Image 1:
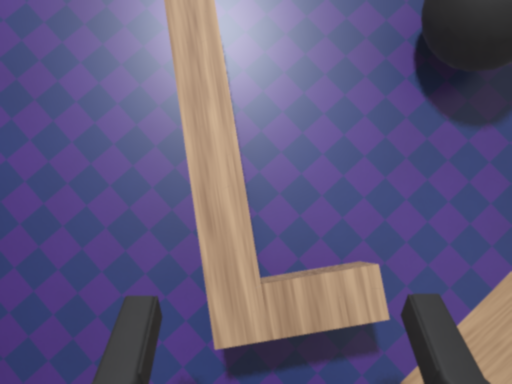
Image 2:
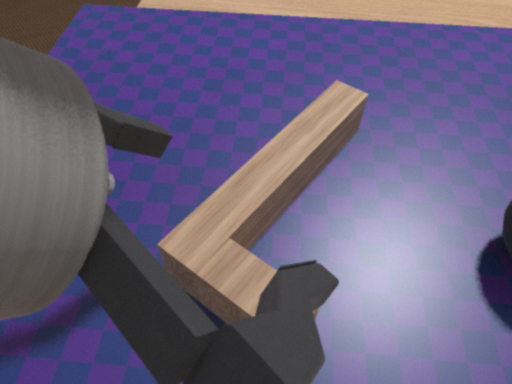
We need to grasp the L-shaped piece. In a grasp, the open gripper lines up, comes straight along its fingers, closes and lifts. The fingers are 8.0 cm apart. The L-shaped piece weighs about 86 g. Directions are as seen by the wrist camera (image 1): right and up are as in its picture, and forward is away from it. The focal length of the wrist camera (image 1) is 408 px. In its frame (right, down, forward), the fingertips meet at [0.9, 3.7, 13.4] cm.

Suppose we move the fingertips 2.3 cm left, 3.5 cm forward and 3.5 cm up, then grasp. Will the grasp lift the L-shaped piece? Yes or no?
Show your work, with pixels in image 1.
Open fingertips: [123, 198] and [317, 198]
Their height above the table: 3.6 cm
Way in: clear.
Between the pads: nothing. They close 0.1 cm short of it.
Answer: No

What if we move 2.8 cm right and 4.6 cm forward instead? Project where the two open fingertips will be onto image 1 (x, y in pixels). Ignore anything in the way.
[249, 276] and [430, 275]

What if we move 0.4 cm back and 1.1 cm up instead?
[157, 276] and [408, 274]

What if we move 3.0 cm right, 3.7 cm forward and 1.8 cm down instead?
[252, 324] and [443, 323]

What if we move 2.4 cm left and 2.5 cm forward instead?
[113, 288] and [318, 286]

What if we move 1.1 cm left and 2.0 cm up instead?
[126, 244] and [370, 243]

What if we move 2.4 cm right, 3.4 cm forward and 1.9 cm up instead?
[238, 237] and [431, 236]

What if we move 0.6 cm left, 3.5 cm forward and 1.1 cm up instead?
[166, 256] and [359, 255]

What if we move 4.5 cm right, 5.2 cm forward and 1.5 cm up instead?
[285, 240] and [460, 239]
